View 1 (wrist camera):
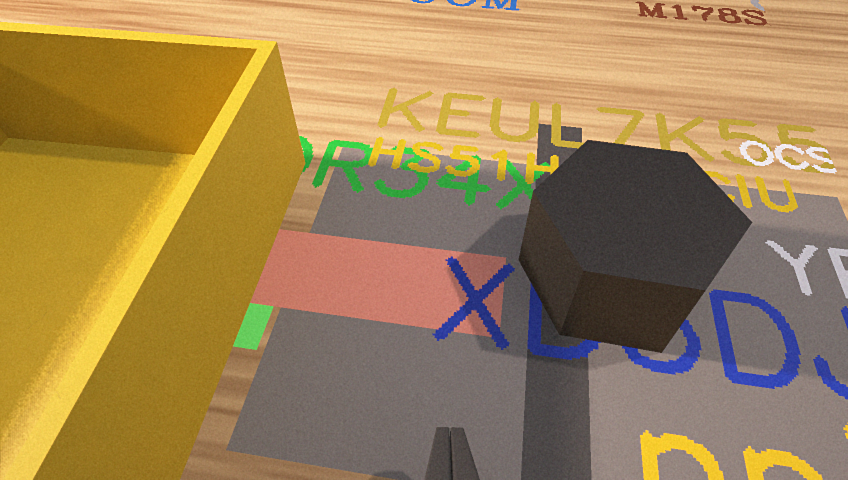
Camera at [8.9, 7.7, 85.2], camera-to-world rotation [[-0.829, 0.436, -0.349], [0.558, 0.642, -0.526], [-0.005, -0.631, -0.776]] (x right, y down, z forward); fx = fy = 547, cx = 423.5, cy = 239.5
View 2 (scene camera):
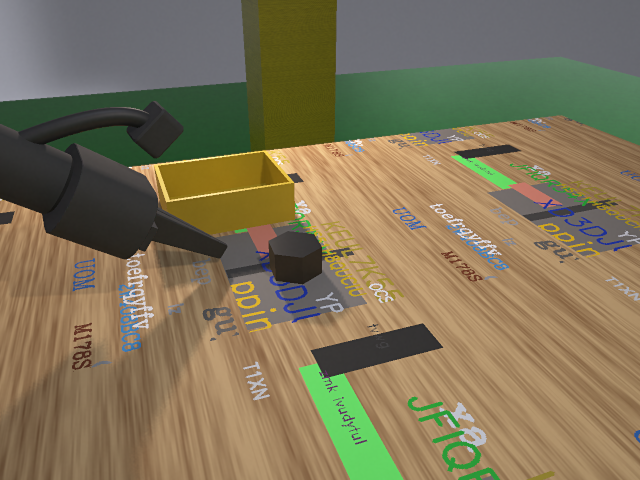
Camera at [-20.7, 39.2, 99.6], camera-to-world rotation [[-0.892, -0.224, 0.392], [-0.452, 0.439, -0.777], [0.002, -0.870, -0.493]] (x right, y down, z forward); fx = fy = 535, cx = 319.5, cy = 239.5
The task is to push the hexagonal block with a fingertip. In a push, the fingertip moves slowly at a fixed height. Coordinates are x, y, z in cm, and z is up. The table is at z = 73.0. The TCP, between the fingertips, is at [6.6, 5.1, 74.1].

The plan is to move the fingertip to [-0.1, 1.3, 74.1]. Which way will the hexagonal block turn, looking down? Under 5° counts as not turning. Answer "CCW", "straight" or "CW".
CW
